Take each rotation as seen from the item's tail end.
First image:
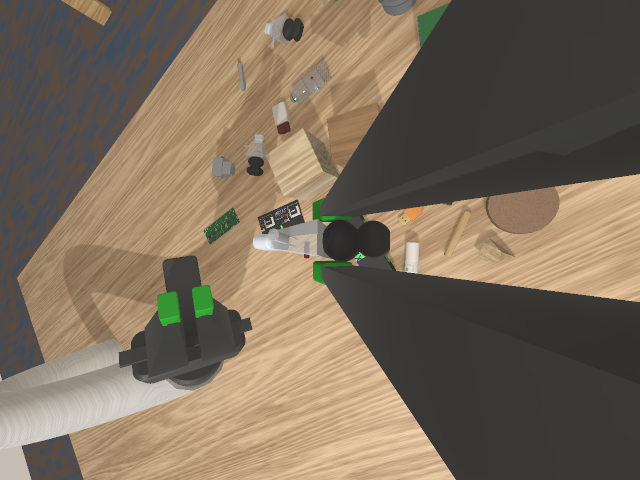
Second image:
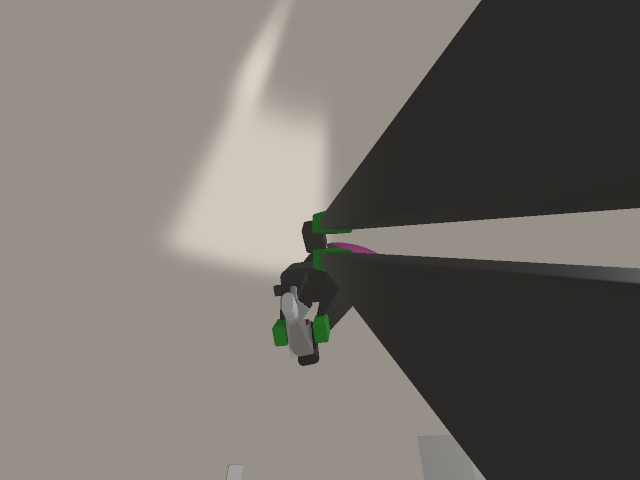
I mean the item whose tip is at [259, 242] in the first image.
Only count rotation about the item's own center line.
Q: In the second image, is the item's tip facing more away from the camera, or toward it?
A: toward
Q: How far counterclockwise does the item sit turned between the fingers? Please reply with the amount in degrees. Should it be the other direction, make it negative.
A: -7
